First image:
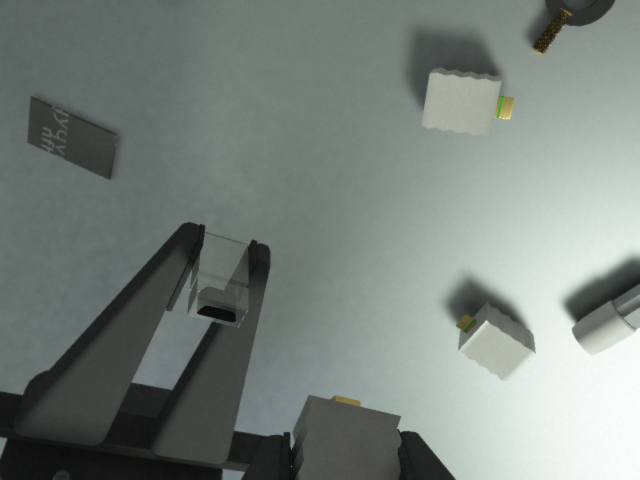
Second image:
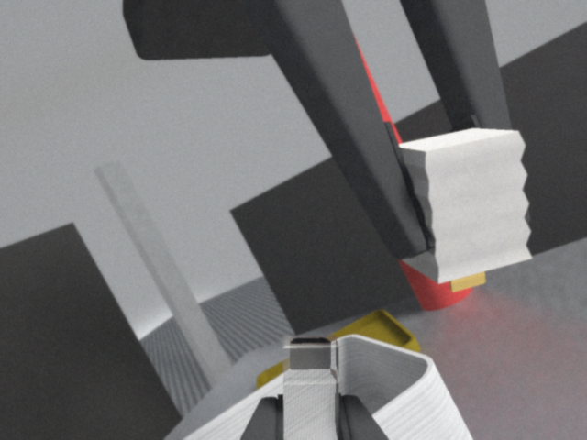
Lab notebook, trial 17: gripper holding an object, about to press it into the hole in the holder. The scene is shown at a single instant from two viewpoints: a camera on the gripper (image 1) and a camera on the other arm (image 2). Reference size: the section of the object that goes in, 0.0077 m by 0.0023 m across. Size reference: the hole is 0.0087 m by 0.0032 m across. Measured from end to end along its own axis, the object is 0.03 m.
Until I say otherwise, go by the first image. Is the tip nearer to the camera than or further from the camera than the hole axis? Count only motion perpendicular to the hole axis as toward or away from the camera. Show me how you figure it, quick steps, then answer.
The first image: tip at (346, 400), hole at (217, 313)
The second image: tip at (466, 285), hole at (310, 340)
Let g be the gap along the axis, d the offset away from the first image's camera, and s the offset to the right in the first image
s ≈ 26.5 mm
In the first image it looks 18.3 mm out along the axis: 0.73 g + 0.68 d - 0.1 s = 18.3
In the second image it looks 10.8 mm out along the axis: 0.93 g - 0.31 d + 0.18 s = 10.8
Solving: g = 12.3 mm, d = 17.6 mm
Answer: further
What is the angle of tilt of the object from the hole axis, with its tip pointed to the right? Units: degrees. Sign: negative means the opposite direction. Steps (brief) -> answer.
Tip at (346, 400)
10 mm back along its center line: (343, 442)
If it were straight, that would be at (353, 441)
The difference has a component of 9.6 px to the left
At about 4.81 px/mm, that's 9.6 / 4.81 = 2.0 mm
Its rear end leans asin(2.0 / 10) = 12° that way, so its tip points to the right
Answer: 12
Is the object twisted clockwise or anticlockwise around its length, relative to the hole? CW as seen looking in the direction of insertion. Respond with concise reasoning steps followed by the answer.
Across its tip, its midline runs from (330, 396) to (362, 404)
Matched to the hole, that would run from (331, 395) to (361, 406)
So it's rolled about 12° anticlockwise
Answer: anticlockwise
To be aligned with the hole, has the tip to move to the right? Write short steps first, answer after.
Tip at (346, 400), hole at (217, 313)
Gap along the axis ≈ 12.5 mm
Pushed straight in, it lands at (339, 355)
Its miss has a component of 117.6 px to the right
Scale that way ≈ 4.44 px/mm
Offset = 117.6 / 4.44 = 26.5 mm
Answer: no
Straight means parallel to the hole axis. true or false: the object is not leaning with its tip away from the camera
true
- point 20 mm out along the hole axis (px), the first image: (214, 392)
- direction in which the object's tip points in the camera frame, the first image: [0.10, -0.65, 0.75]
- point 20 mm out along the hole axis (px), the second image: (309, 248)
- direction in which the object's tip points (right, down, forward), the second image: [0.17, 0.95, 0.25]
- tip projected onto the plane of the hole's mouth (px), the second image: (463, 344)
